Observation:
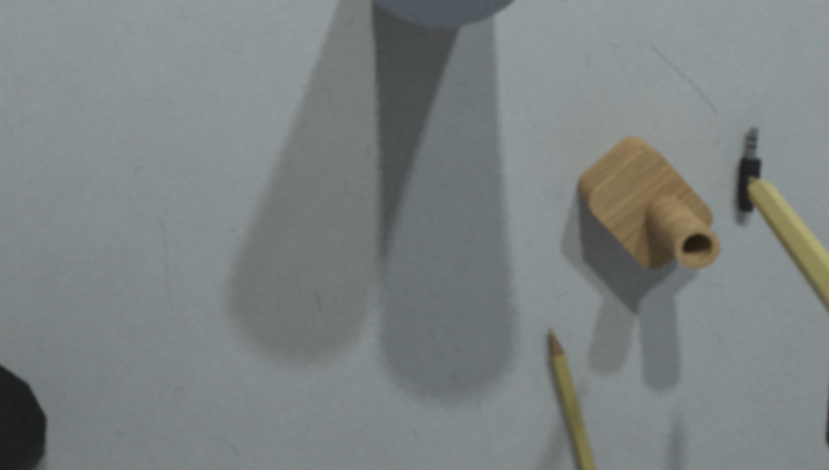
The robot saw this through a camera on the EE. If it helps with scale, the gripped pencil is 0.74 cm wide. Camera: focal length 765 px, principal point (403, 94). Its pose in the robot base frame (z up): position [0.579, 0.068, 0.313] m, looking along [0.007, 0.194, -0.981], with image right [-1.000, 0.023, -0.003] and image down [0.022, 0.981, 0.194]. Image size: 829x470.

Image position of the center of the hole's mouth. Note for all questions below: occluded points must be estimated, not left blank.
(697, 248)
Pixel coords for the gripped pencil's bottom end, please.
(750, 178)
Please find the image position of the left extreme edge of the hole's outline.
(682, 248)
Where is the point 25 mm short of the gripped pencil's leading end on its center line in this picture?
(771, 205)
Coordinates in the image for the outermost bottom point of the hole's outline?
(696, 262)
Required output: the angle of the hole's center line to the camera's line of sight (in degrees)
30°
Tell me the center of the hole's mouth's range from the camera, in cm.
29.7 cm
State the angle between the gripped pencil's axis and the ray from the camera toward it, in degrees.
21°
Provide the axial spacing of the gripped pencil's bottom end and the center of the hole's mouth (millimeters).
33.1 mm
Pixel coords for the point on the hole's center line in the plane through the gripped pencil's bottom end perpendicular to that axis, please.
(737, 289)
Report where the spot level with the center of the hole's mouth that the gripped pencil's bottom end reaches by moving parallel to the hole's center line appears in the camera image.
(708, 149)
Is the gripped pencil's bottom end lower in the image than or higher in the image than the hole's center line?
Higher
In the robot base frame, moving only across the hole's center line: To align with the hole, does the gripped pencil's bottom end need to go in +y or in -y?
+y
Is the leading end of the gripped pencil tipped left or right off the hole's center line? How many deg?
Right, 12°
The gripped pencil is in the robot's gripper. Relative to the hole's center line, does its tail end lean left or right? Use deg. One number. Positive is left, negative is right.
+12
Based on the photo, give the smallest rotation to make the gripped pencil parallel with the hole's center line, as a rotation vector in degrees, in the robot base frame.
[0, -12, 0]
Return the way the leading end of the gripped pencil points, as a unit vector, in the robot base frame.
[-0.21, 0.00, -0.98]
